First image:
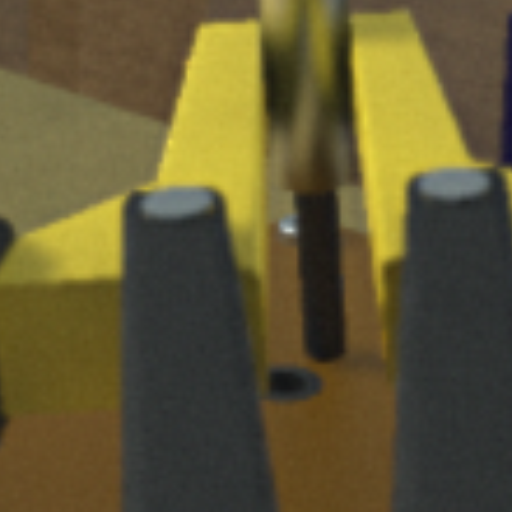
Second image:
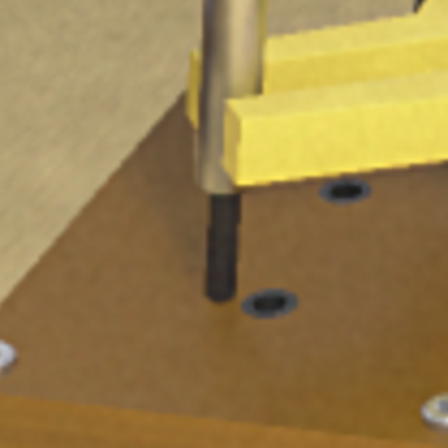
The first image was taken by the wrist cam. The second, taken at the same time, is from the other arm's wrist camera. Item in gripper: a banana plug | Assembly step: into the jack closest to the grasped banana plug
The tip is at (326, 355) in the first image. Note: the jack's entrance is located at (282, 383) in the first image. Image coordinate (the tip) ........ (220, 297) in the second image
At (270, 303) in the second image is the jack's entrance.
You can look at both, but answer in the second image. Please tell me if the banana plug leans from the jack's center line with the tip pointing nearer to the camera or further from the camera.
further
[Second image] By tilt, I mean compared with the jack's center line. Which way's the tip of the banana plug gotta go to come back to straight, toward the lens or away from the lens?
Toward
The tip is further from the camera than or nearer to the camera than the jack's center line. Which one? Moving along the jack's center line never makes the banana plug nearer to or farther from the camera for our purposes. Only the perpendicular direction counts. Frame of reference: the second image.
further
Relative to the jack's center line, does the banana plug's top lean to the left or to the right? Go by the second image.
right
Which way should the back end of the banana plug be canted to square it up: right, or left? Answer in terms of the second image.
It should be canted left.
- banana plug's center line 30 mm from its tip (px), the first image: (306, 47)
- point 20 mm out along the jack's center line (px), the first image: (289, 167)
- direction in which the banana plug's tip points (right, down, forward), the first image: [0.05, 0.96, 0.28]
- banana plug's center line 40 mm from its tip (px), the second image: (234, 23)
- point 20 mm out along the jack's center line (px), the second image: (258, 166)
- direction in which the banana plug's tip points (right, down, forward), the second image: [-0.14, 0.88, 0.46]
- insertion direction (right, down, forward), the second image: [-0.01, 0.90, 0.44]
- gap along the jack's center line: 0.3 mm
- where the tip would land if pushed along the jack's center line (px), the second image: (220, 299)
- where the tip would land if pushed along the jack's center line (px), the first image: (325, 358)
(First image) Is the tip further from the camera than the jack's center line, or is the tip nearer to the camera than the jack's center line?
further
